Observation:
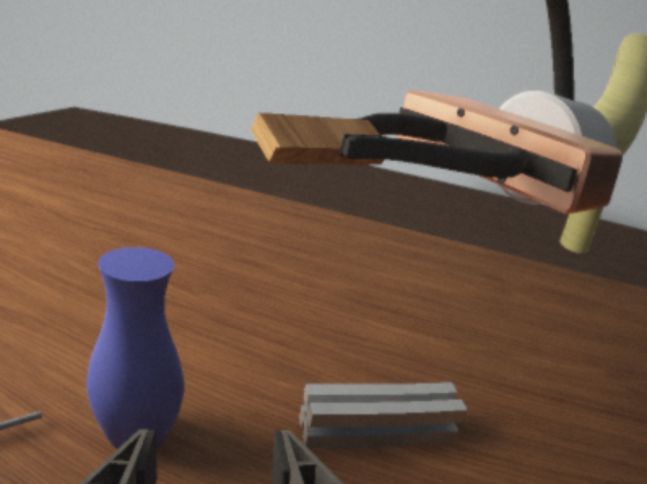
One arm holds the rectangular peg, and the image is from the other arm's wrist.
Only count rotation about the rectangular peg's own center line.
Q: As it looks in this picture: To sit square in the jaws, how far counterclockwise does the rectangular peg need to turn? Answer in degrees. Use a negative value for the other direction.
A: 26
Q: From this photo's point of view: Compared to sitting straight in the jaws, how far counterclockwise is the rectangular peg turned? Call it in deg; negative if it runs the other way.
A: -26
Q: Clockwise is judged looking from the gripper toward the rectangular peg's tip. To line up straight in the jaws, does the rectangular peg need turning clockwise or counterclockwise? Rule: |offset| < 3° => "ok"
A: clockwise
